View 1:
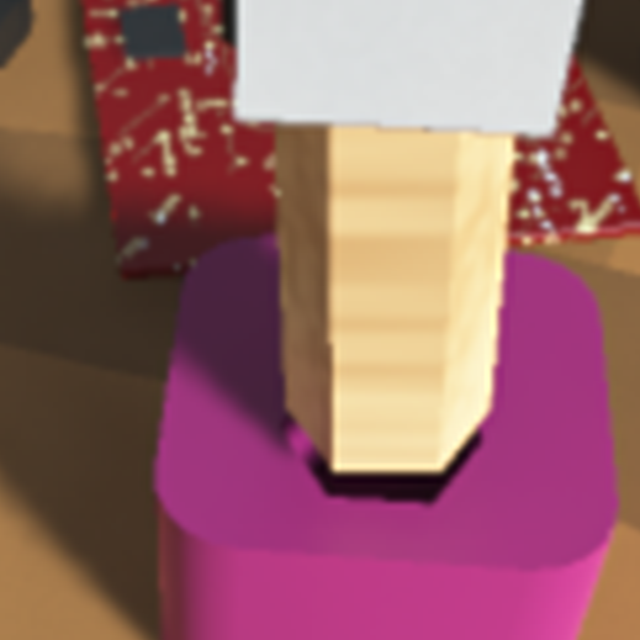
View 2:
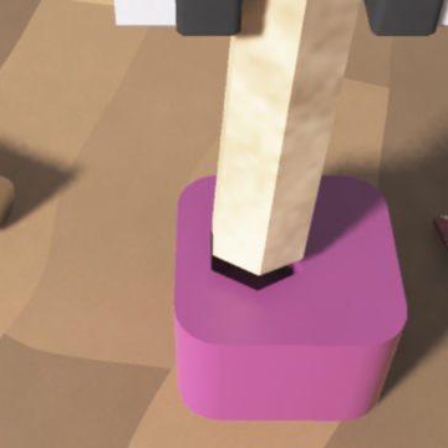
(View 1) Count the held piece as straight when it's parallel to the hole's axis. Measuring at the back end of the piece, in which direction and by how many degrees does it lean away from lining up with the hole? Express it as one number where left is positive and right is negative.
+5°
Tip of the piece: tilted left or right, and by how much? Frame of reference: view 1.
Right by 5°
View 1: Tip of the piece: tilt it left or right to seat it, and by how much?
Left by 5°
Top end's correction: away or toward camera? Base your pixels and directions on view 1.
toward
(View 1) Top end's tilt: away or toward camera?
away
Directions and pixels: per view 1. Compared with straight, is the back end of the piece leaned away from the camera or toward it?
Away from the camera
